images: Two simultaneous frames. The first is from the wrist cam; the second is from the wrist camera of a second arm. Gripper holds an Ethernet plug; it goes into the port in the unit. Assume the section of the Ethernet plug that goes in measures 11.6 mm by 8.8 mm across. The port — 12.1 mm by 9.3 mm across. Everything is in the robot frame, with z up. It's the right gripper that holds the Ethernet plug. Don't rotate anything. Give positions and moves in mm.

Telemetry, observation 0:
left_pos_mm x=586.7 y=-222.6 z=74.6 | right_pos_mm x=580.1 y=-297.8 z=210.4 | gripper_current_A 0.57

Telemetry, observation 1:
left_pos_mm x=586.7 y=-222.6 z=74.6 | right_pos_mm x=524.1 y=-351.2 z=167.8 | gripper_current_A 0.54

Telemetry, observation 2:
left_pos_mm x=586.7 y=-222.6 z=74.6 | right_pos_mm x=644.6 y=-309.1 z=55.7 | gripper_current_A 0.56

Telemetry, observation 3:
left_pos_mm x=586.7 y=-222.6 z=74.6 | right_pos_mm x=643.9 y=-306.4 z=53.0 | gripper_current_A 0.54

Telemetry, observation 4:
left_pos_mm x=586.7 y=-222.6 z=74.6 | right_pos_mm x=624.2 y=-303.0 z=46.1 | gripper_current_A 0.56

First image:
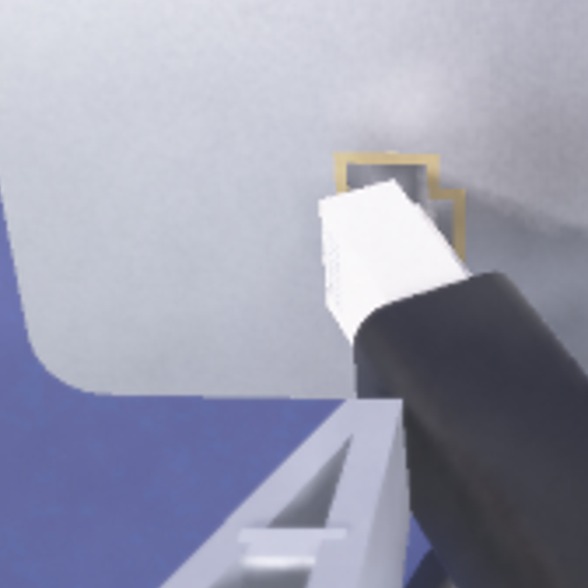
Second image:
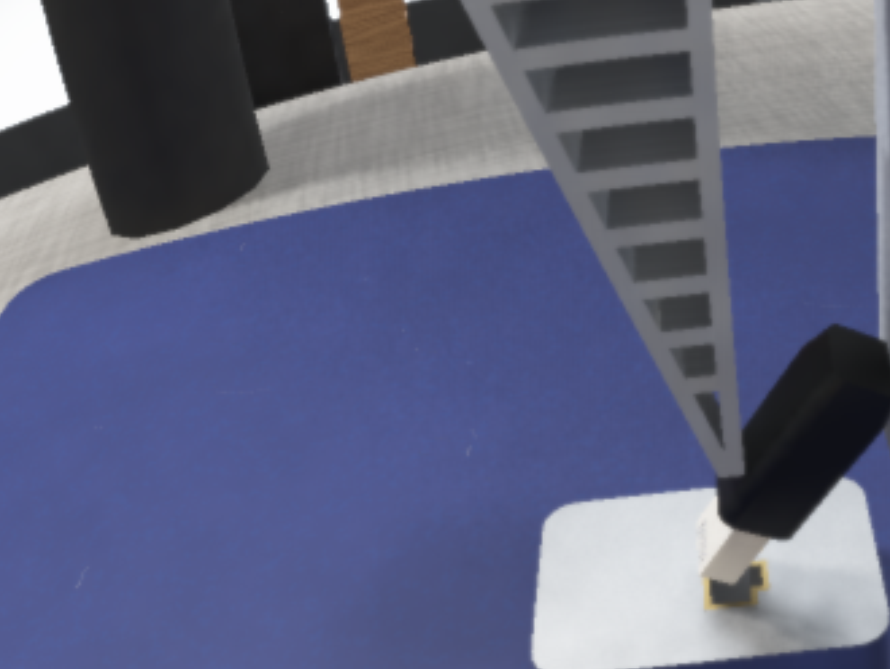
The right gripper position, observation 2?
x=644.6 y=-309.1 z=55.7
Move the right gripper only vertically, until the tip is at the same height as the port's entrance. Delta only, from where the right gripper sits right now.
x=0.0 y=0.0 z=-5.3
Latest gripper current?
0.56 A
